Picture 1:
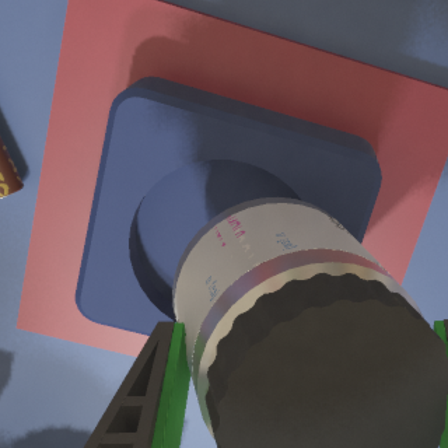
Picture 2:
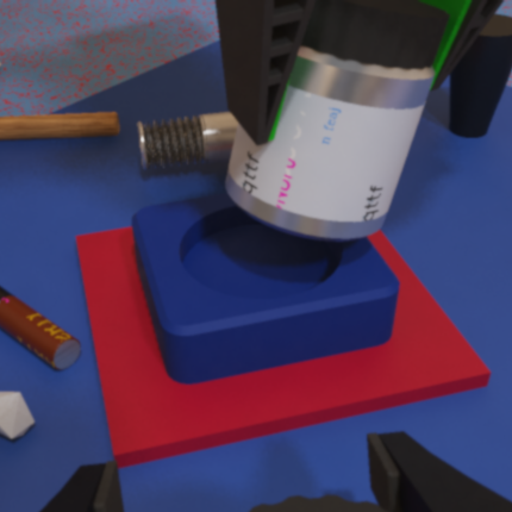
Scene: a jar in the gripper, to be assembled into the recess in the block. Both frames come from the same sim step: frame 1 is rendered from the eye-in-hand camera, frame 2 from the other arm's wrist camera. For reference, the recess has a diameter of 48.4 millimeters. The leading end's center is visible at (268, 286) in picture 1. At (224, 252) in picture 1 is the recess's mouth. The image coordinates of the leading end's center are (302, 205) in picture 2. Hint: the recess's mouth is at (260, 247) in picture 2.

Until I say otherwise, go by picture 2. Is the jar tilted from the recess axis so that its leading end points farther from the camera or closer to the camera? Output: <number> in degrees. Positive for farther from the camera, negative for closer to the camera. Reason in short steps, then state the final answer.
If it were straight, the jar would be seen about 58° from end-on
It's seen about 68° from end-on
Its tail end leans 68 - 58 = 10° farther from the camera, so its leading end points closer to the camera
=> -10

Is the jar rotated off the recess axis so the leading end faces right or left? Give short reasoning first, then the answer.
Leading end at (302, 205)
50 mm back along its center line: (352, 28)
If it were straight, that would be at (311, 32)
The difference has a component of 43.0 px right
At about 4.04 px/mm, that's 43.0 / 4.04 = 10.6 mm
Its tail end leans asin(10.6 / 50) = 12° that way, so its leading end points left
=> Left

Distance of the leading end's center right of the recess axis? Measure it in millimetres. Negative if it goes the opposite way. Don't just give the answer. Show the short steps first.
Leading end at (302, 205), recess at (260, 247)
Gap along the axis ≈ 12.6 mm
Pushed straight in, it lands at (301, 241)
Its miss has a component of 40.5 px right
Scale that way ≈ 3.37 px/mm
Offset = 40.5 / 3.37 = 12.0 mm
=> 12.0

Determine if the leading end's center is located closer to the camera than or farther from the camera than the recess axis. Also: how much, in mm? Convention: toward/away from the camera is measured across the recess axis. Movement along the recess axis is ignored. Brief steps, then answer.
Picture 2: leading end at (302, 205), recess at (260, 247)
Picture 1: leading end at (268, 286), recess at (224, 252)
Let g be the gap along the axis, d the offset away from picture 2's camera, and s the offset to the right in picture 2
s ≈ 12.0 mm
In picture 2 it looks 11.9 mm out along the axis: 0.81 g + 0.58 d - 0.02 s = 11.9
In picture 1 it looks 5.3 mm out along the axis: 0.37 g - 0.88 d + 0.29 s = 5.3
Solving: g = 12.7 mm, d = 3.3 mm
=> 3.3 mm farther
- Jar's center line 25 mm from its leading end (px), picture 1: (294, 331)
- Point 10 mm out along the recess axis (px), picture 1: (220, 266)
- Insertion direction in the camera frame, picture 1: [-0.04, -0.38, 0.92]
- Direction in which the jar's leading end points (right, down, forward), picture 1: [-0.30, -0.36, 0.88]
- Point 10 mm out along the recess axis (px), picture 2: (260, 218)
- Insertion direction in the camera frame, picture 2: [0.04, 0.78, 0.62]
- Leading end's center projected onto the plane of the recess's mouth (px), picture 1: (270, 267)
